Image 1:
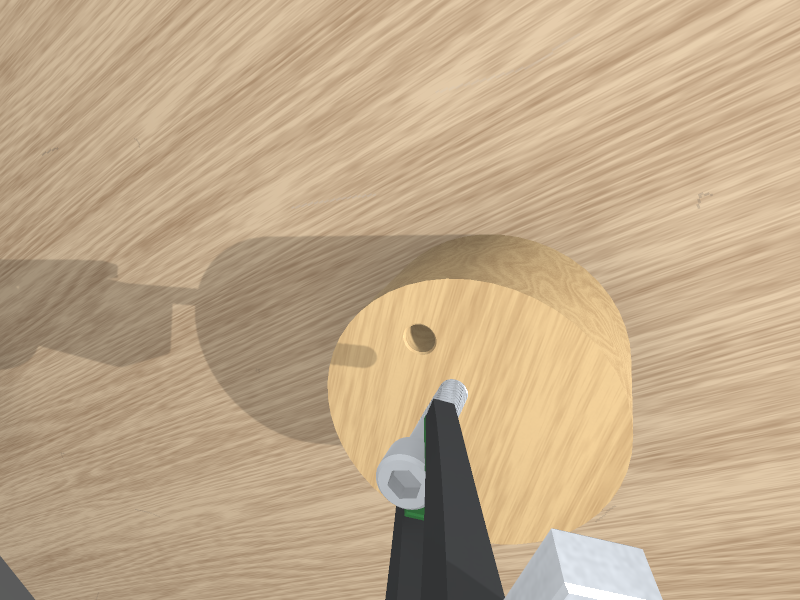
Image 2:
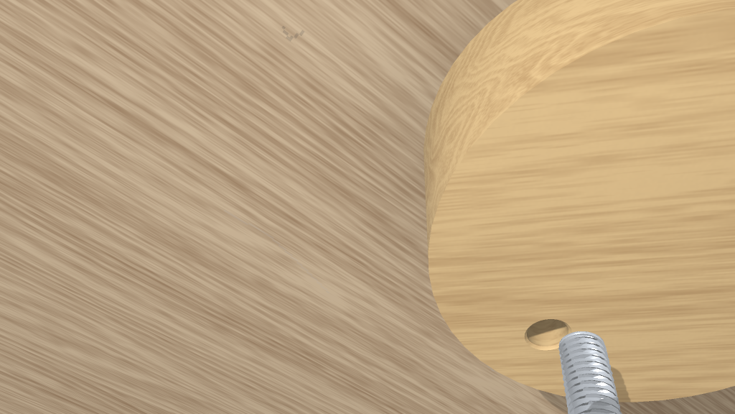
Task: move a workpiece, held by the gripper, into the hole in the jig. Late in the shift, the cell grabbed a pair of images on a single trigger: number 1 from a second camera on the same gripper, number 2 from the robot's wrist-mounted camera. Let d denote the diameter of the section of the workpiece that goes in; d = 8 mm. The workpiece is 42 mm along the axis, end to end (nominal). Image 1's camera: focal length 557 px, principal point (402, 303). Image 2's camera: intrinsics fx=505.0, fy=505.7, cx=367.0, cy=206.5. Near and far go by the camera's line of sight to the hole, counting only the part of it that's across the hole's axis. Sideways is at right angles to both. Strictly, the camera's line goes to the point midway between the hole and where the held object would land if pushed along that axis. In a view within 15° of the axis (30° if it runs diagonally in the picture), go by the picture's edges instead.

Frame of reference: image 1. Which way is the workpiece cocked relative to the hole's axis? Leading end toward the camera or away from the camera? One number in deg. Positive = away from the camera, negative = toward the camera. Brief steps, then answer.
If it were straight, the workpiece would be seen about 35° from end-on
It's seen about 29° from end-on
Its back end leans 35 - 29 = 6° toward the camera, so its leading end points away from the camera
=> +6

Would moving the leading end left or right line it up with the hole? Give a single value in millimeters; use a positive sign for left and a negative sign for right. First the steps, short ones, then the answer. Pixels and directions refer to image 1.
Leading end at (453, 392), hole at (419, 339)
Gap along the axis ≈ 15.9 mm
Pushed straight in, it lands at (468, 363)
Its miss has a component of 53.8 px right
Scale that way ≈ 3.47 px/mm
Offset = 53.8 / 3.47 = 15.5 mm
=> +15.5

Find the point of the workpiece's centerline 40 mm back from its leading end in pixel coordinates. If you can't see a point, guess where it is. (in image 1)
(407, 478)

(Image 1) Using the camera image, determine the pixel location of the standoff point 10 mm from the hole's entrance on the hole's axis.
(408, 355)

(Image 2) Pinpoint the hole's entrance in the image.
(548, 335)

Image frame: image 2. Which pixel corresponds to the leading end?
(581, 344)

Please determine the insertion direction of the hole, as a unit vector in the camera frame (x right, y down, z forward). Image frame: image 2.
[0.07, -0.57, 0.82]

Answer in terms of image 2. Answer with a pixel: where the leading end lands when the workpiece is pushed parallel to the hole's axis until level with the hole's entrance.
(559, 283)
